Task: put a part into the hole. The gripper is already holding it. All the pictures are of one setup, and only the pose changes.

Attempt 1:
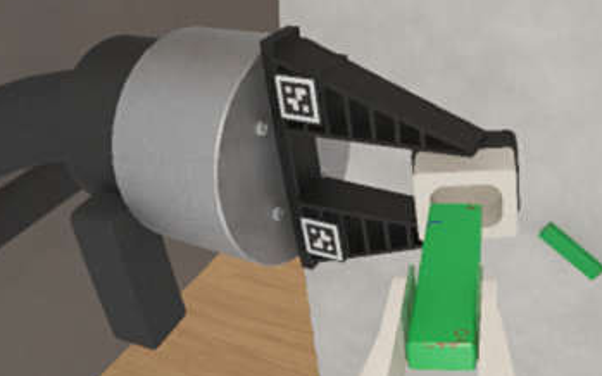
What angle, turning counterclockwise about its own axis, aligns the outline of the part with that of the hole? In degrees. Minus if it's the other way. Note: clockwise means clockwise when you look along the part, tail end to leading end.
2
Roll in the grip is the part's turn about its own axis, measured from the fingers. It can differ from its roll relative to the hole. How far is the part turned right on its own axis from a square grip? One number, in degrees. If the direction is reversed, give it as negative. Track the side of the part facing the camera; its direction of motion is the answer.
0
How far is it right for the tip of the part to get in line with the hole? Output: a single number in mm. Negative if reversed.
3.0
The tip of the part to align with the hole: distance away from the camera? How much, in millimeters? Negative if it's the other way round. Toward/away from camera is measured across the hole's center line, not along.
12.8
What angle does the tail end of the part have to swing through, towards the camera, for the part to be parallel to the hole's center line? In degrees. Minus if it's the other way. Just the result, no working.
-1
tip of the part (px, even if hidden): (456, 215)
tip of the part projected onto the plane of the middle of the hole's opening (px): (456, 170)

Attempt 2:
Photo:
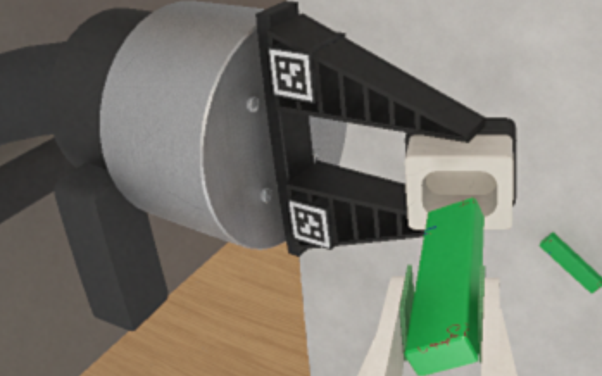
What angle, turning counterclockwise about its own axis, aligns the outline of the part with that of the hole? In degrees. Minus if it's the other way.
-21
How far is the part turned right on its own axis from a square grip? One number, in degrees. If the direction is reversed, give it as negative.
-21
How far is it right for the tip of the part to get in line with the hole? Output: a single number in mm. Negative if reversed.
0.5
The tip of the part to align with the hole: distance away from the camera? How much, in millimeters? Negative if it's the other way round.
3.6
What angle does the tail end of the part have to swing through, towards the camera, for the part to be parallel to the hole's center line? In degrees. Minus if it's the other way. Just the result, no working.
0
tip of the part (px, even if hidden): (456, 215)
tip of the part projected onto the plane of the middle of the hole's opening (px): (458, 183)
